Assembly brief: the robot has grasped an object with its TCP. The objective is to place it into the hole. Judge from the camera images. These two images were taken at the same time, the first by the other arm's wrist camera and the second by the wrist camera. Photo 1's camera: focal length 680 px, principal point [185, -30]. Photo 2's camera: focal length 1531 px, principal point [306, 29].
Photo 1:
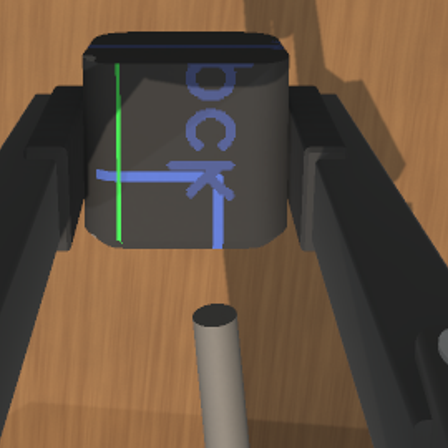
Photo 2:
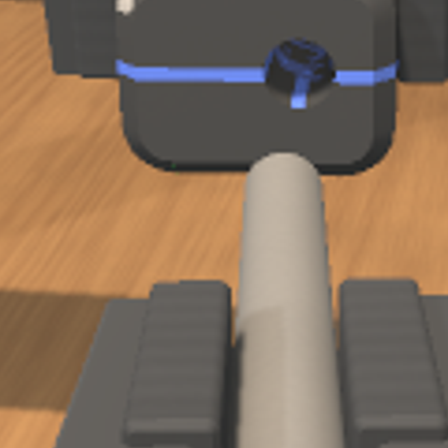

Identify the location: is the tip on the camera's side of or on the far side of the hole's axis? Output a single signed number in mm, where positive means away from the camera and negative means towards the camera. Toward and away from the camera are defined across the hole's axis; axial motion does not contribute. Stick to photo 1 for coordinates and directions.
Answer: 5.2

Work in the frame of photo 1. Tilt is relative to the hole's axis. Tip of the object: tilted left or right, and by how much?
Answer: Left by 6°

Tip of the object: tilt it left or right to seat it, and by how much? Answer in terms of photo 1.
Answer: Right by 6°

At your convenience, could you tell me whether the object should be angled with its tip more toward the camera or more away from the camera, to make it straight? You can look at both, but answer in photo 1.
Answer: Toward
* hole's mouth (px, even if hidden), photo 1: [216, 219]
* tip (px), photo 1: [214, 314]
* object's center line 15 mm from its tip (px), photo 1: [222, 401]
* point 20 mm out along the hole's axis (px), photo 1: [215, 337]
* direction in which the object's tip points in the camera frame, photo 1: [-0.10, -1.00, -0.02]
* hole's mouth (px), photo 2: [299, 73]
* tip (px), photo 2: [283, 190]
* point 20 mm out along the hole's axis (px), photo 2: [282, 142]
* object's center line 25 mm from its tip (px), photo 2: [284, 291]
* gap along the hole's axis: 19.5 mm
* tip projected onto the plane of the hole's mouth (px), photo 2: [299, 118]
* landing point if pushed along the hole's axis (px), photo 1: [215, 205]

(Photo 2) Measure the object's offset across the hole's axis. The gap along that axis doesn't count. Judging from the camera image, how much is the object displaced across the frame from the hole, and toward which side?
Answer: 1.2 mm toward the right
